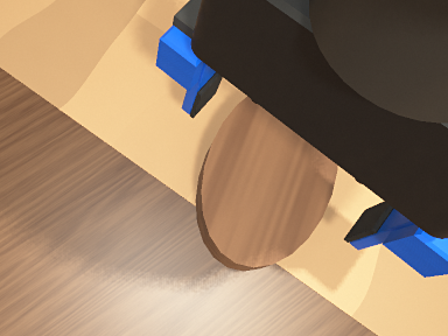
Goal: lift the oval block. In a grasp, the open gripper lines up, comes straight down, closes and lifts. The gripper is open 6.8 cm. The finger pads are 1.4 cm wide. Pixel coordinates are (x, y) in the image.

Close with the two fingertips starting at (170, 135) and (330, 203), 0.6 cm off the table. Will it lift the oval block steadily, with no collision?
Yes
